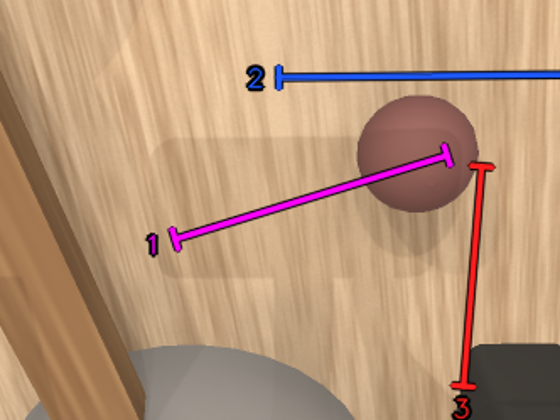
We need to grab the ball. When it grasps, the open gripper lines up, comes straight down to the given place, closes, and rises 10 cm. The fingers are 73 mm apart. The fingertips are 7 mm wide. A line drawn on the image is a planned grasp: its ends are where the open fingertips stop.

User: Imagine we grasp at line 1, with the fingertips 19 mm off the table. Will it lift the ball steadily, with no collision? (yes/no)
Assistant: no
